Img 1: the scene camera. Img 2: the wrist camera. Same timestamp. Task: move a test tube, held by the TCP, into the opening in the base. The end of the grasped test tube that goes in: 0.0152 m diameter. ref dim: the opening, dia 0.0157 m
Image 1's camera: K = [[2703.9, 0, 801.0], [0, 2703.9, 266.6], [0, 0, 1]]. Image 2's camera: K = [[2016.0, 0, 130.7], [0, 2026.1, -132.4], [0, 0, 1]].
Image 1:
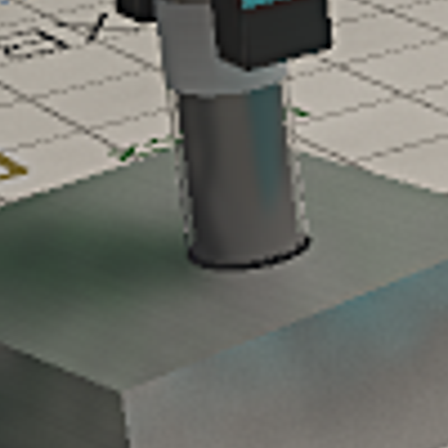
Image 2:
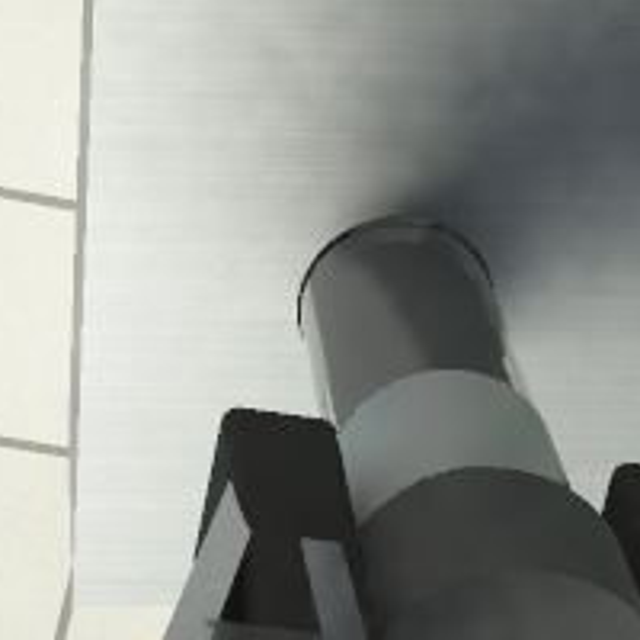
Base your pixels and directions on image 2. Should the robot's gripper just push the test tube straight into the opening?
Yes. It's lined up and straight, so slide it straight in.
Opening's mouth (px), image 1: (249, 247)
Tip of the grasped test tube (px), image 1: (247, 245)
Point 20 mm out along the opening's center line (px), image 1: (228, 98)
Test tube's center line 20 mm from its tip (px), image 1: (229, 97)
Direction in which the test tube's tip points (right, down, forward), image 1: [0.03, 0.92, 0.39]
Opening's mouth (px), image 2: (395, 306)
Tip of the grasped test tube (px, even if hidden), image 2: (394, 305)
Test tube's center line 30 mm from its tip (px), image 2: (460, 531)
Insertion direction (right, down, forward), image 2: [-0.04, -0.28, 0.96]
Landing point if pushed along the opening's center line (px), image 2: (394, 303)
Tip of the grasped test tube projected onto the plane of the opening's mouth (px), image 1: (248, 248)
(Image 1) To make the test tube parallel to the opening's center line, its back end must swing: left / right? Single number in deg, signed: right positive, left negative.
-1
